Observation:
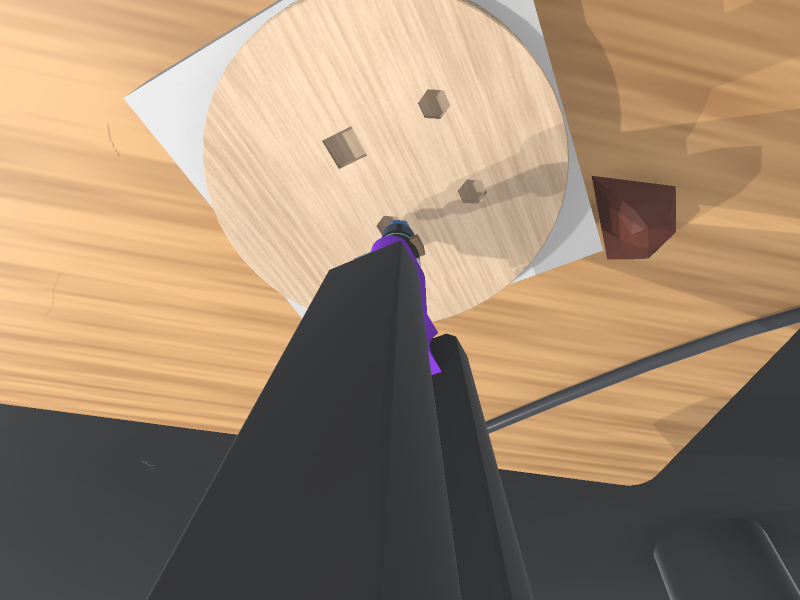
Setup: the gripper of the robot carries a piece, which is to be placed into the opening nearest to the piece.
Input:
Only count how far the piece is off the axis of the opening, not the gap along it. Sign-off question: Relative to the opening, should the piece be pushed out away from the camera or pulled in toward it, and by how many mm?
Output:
Out away from the camera, 2 mm
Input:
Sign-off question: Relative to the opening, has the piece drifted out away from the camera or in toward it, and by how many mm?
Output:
In toward the camera, 2 mm
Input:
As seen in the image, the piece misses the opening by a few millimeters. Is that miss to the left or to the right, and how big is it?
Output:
To the right, 2 mm
